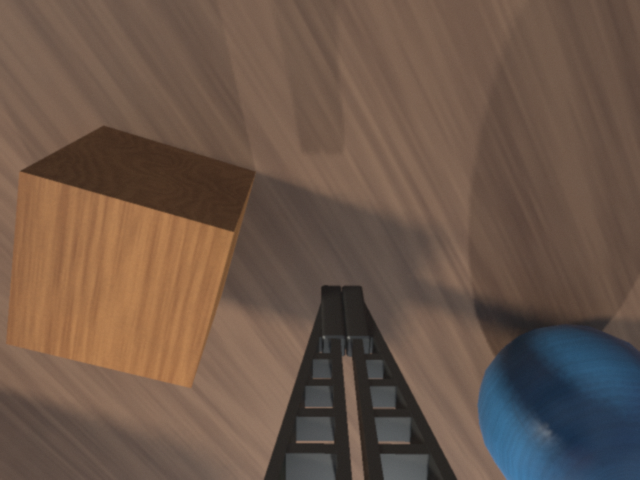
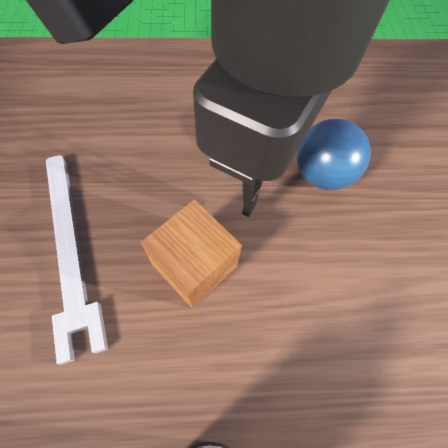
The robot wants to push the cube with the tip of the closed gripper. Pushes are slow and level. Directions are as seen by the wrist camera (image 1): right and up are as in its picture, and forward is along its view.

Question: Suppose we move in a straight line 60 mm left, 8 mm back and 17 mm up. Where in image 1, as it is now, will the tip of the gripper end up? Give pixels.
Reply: [151, 242]

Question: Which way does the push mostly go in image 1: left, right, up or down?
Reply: left

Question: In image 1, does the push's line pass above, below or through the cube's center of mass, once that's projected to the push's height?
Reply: Through it

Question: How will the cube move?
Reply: It slides along with almost no turn.
